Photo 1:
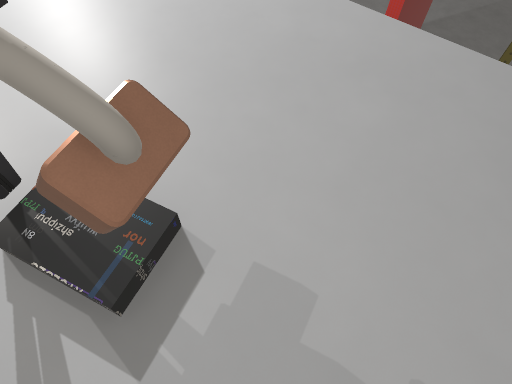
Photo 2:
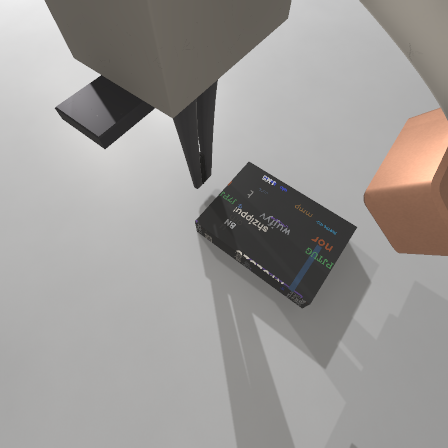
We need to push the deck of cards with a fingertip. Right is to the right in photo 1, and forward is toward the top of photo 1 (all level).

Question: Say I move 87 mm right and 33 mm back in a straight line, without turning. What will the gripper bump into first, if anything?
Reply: The deck of cards
